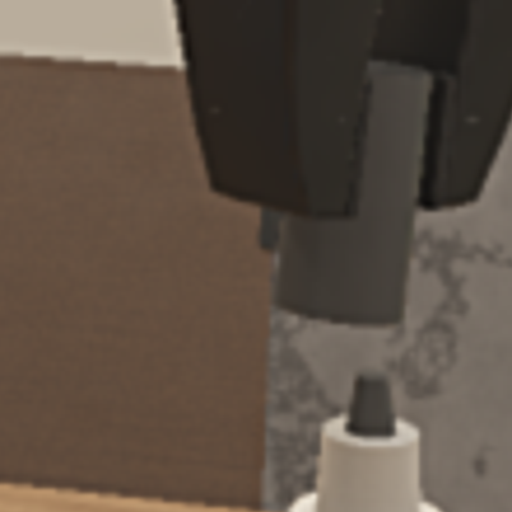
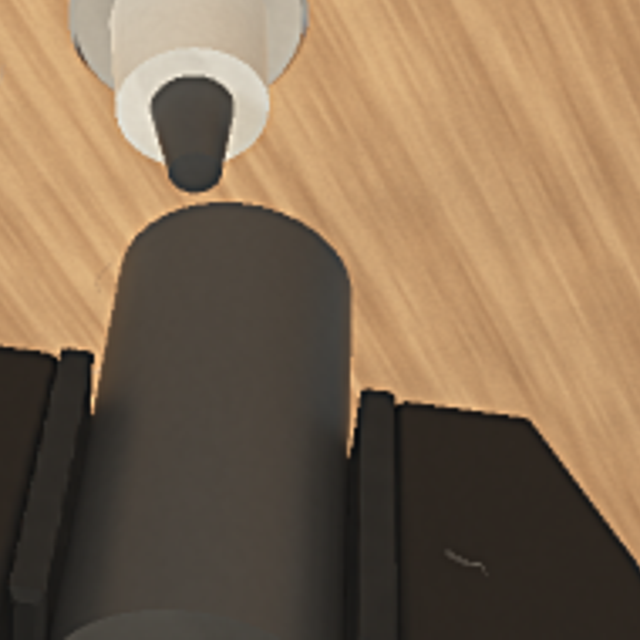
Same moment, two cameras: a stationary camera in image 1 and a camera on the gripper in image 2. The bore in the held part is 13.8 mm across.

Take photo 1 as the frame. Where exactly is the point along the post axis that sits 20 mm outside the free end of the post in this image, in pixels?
(378, 215)
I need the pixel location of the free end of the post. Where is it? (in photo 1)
(372, 373)
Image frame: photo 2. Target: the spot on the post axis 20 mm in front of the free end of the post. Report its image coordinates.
(204, 391)
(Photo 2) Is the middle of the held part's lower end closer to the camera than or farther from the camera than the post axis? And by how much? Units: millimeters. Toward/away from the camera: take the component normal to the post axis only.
farther, 4 mm
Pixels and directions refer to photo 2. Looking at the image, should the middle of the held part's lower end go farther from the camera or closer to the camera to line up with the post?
closer
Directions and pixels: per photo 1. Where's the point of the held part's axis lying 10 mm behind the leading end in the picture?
(346, 231)
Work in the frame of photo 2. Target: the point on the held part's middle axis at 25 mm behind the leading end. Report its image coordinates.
(200, 610)
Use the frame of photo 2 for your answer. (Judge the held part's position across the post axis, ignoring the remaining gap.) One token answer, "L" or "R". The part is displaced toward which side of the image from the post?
R
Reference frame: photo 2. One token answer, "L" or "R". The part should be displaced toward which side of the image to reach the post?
L
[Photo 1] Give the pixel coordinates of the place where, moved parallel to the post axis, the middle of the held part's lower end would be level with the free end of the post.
(335, 371)
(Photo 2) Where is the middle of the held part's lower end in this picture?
(235, 287)
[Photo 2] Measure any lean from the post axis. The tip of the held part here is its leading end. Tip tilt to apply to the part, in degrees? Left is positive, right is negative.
+7°
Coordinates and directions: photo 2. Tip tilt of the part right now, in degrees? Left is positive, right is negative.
-7°
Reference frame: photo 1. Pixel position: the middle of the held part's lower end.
(337, 312)
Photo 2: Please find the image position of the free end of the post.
(195, 173)
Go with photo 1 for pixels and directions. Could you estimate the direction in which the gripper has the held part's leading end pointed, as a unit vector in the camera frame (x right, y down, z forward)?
[-0.11, 0.99, -0.02]
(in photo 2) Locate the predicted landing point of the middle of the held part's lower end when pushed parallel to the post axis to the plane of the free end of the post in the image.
(230, 211)
